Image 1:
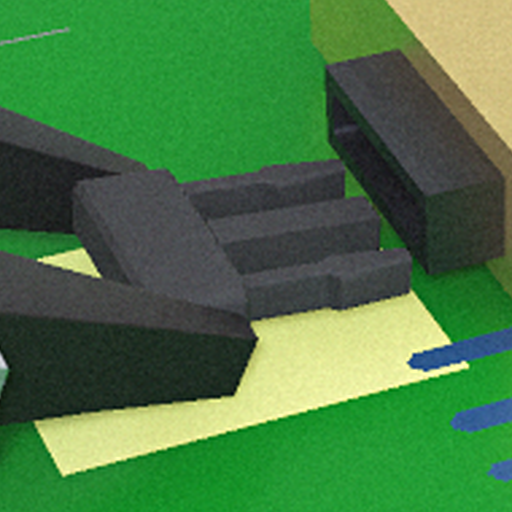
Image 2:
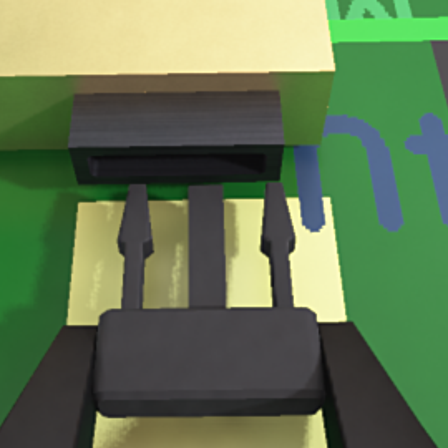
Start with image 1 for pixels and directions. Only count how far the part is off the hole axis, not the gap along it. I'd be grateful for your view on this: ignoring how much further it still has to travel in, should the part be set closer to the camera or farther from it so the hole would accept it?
farther

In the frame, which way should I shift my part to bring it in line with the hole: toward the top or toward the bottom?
top

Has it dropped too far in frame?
Yes

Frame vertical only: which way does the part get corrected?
Toward the top

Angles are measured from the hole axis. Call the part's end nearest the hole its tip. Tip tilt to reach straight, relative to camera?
3° toward the camera.

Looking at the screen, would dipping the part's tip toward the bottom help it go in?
No
